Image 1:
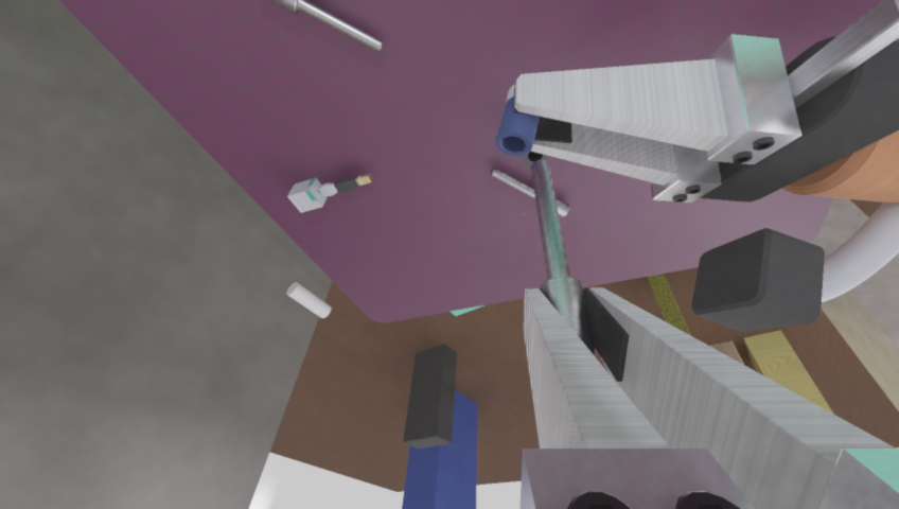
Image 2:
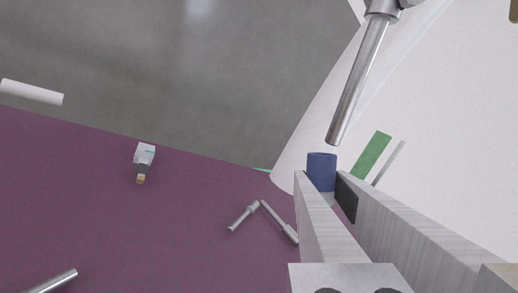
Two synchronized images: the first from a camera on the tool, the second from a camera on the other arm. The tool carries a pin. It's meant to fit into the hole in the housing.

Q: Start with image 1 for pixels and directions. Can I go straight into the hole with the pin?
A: Not yet. Swing the pin's tail end 16° to the left and 11° away from the viewer, pivoting on its tip. Shift the pin 10.6 mm to the left and 0.9 mm toward the viewer. Then slide it straight in.
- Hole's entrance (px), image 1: (513, 145)
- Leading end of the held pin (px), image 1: (539, 165)
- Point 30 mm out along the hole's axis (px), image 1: (494, 218)
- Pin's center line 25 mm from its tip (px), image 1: (549, 223)
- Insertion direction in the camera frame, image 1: [0.26, -0.91, 0.33]
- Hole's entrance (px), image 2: (322, 153)
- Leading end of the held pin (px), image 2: (331, 143)
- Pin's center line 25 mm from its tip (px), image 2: (355, 83)
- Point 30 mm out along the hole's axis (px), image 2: (326, 88)
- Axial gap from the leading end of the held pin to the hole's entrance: 5.5 mm
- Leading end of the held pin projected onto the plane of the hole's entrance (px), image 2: (330, 156)
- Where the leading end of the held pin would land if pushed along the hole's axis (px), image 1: (542, 152)
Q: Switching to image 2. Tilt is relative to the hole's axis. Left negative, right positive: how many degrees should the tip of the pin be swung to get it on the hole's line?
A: 16°
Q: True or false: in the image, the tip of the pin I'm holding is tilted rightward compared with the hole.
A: False
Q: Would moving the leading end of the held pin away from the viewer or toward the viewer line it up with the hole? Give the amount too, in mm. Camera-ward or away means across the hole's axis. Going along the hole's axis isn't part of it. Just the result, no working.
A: 10.0 mm away
